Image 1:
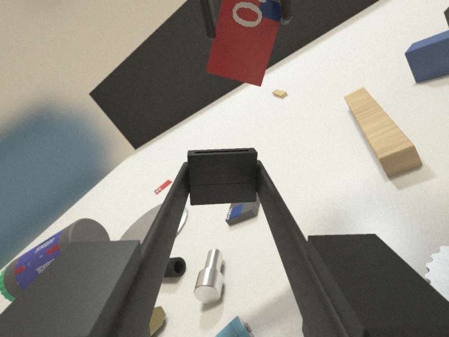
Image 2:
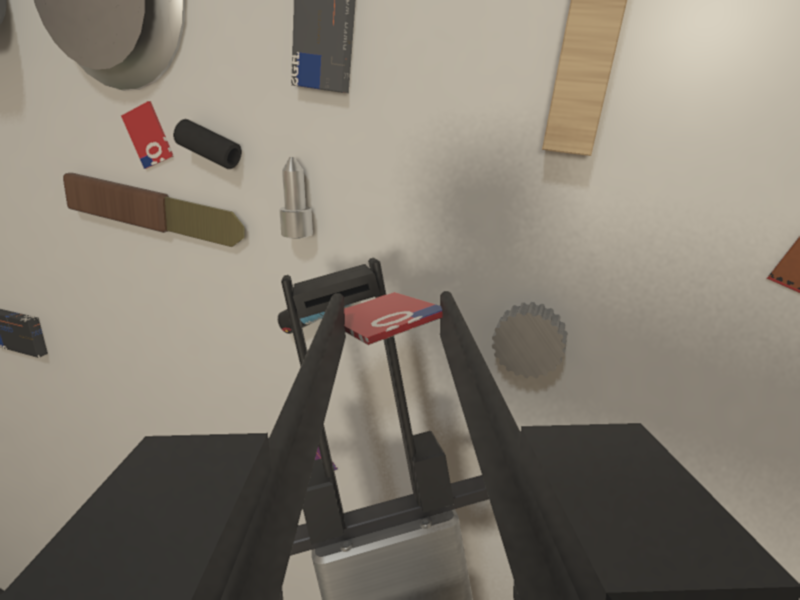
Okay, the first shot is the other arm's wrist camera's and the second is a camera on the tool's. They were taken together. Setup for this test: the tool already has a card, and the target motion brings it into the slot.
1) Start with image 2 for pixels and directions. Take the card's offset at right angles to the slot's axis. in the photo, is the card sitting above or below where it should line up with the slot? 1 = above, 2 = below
1
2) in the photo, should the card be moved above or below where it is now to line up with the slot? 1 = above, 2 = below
2
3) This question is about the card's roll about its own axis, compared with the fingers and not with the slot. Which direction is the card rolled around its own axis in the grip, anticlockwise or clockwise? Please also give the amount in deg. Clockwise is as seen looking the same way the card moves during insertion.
anticlockwise, 12°
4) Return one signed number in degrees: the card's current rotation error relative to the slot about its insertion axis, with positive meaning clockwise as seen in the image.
2
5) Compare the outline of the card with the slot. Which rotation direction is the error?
Clockwise
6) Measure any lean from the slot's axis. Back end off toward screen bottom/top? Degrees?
Toward screen top, 3°
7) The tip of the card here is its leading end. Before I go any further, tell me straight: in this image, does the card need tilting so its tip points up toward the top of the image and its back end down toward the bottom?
Yes
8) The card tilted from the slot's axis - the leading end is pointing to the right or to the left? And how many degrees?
left, 15°
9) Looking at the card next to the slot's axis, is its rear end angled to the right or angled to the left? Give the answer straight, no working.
right
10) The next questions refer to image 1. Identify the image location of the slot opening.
(221, 151)
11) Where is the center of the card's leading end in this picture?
(233, 79)
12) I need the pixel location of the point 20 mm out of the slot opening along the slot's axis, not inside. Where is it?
(221, 106)
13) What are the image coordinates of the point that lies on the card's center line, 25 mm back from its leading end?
(250, 15)
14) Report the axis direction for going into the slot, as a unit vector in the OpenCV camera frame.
[0.02, 0.95, 0.32]
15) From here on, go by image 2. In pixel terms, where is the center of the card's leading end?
(361, 306)
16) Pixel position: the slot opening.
(337, 295)
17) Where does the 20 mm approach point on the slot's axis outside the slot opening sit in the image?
(342, 308)
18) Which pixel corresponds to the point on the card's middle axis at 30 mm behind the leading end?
(405, 324)
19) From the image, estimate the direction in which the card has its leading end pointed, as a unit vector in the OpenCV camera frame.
[-0.45, -0.15, 0.88]
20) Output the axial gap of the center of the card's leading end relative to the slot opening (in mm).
30.9 mm
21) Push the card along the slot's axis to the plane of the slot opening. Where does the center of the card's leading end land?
(350, 287)
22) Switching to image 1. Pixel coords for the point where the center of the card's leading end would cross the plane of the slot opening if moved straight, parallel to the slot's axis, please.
(233, 150)
